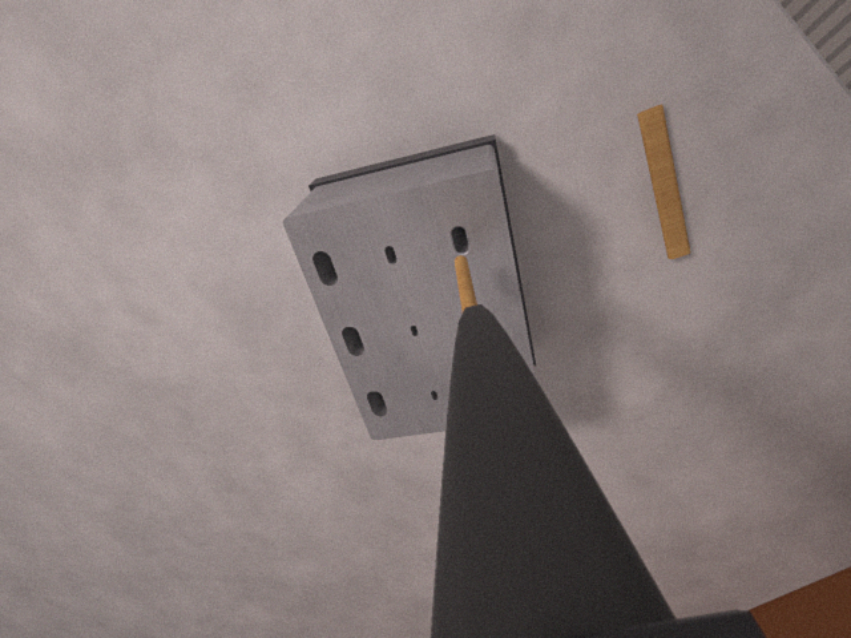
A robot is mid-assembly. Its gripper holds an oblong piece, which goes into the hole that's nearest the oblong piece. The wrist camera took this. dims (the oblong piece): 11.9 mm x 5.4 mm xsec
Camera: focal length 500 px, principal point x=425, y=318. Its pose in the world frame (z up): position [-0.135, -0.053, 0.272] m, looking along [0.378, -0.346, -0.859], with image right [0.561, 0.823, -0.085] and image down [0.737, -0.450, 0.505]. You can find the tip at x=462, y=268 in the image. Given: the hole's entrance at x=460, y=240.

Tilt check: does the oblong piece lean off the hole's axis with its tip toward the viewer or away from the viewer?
away

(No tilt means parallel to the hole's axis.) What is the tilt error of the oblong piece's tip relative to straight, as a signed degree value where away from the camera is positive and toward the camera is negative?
+4°

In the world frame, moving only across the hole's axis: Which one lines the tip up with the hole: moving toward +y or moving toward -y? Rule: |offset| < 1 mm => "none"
+y

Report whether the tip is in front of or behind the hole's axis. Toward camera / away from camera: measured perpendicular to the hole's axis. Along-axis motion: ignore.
behind

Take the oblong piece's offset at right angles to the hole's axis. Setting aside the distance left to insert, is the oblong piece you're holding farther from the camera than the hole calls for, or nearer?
Farther

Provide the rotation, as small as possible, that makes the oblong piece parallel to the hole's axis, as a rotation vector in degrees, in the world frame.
[6, 0, 0]

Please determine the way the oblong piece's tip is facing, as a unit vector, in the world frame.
[0.01, -0.11, -0.99]

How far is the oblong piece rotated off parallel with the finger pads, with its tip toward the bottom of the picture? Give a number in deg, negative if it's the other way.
-2

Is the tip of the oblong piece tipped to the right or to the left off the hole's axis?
left

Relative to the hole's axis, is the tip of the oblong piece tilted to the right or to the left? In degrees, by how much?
5 degrees left

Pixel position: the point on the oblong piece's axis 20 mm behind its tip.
x=466, y=287

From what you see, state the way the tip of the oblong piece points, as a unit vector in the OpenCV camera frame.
[0.00, -0.45, 0.89]

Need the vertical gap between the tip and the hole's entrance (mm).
18.3

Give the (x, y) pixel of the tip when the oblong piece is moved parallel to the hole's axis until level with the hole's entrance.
x=463, y=251

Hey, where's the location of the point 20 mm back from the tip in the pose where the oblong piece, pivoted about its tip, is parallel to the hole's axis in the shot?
x=461, y=290
